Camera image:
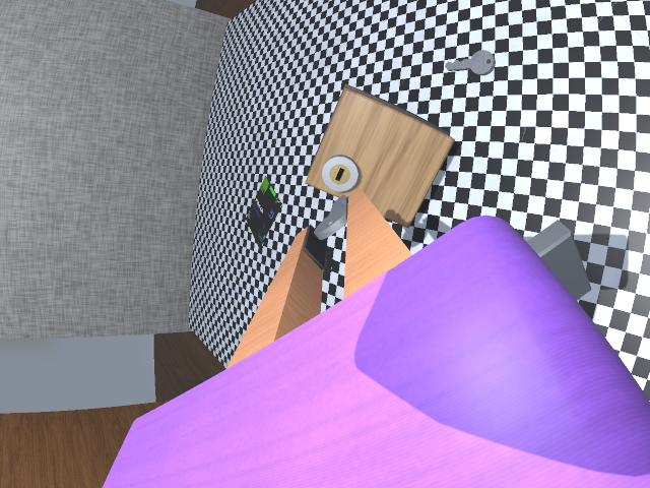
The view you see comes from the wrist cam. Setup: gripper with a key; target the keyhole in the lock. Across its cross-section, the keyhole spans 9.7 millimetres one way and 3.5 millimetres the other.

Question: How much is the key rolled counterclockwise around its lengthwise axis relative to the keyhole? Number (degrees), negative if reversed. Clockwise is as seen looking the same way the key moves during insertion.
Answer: -29
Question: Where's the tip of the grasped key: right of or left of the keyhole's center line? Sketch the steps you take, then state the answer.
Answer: Tip at (342,198), keyhole at (339,174)
Gap along the axis ≈ 65.3 mm
Pushed straight in, it lands at (346,169)
Its miss has a component of 6.9 px right
Scale that way ≈ 1.4 px/mm
Offset = 6.9 / 1.4 = 4.9 mm
So: right
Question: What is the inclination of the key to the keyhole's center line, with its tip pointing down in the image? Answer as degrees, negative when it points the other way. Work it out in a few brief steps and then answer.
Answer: Tip at (342,198)
30 mm back along its center line: (335,217)
If it were straight, that would be at (338,218)
The difference has a component of 1.1 px up in the image
At about 1.98 px/mm, that's 1.1 / 1.98 = 0.6 mm
Its back end leans asin(0.6 / 30) = 1° that way, so its tip points down in the image
So: 1
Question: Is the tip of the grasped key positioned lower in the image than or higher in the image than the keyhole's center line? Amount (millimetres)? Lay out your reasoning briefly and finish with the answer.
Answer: Tip at (342,198), keyhole at (339,174)
Gap along the axis ≈ 65.3 mm
Pushed straight in, it lands at (346,169)
Its miss has a component of 4.8 px up in the image
Scale that way ≈ 1.35 px/mm
Offset = 4.8 / 1.35 = 3.6 mm
So: higher, 3.6 mm
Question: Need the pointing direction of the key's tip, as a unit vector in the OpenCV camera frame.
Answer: [0.14, -0.41, 0.90]
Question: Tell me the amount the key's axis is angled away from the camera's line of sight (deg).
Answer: 18 degrees
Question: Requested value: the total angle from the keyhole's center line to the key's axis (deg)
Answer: 3 degrees
